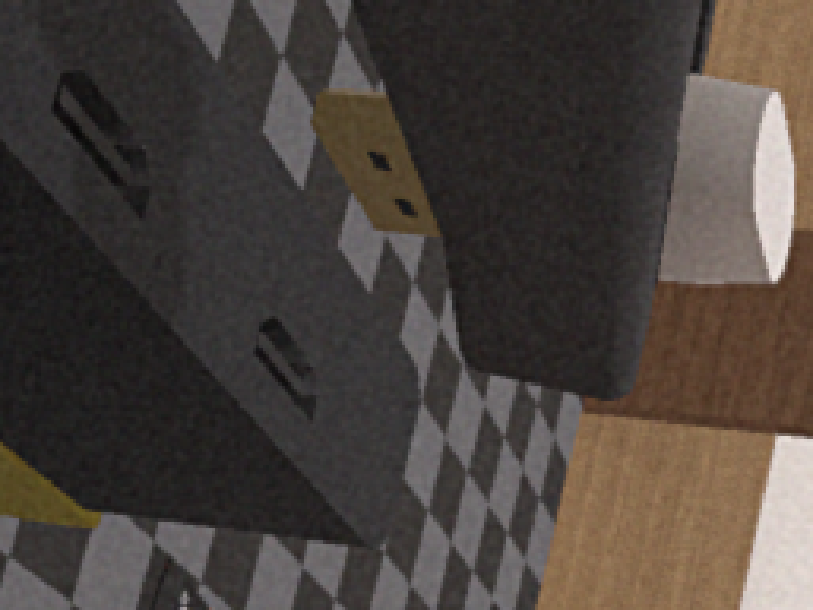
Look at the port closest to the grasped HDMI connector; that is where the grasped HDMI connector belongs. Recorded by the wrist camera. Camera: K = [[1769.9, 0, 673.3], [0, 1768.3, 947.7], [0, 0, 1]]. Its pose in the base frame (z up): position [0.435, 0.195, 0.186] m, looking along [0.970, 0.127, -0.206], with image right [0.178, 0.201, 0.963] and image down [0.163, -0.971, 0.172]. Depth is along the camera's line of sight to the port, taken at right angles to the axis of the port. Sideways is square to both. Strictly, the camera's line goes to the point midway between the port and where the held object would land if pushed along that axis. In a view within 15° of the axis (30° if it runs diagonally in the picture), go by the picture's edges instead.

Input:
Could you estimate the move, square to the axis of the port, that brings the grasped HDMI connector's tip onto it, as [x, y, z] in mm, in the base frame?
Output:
[-2.2, -1.9, 0.0]
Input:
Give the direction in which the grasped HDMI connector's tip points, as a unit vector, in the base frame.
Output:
[0.00, 0.00, -1.00]
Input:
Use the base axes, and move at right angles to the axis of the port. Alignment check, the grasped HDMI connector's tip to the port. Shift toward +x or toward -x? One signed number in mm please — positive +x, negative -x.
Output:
-2
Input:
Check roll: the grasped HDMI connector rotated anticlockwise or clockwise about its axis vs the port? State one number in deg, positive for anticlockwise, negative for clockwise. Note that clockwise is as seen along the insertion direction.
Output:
0
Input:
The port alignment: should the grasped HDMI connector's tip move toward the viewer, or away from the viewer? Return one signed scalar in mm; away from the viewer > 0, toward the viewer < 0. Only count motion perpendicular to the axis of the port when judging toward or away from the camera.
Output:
-3
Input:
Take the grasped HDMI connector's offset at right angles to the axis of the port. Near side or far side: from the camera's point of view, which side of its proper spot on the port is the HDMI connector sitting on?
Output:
Far side
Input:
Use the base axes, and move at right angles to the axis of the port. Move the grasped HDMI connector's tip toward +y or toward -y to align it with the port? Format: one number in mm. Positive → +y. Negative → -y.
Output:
-2
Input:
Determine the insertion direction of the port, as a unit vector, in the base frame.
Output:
[0.00, 0.00, -1.00]
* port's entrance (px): [106, 139]
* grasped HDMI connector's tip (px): [348, 153]
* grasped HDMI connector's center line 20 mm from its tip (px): [593, 174]
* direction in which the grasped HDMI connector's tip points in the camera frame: [-0.96, -0.17, 0.21]
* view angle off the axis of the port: 59°
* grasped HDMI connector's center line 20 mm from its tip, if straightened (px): [593, 174]
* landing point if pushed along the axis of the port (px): [126, 134]
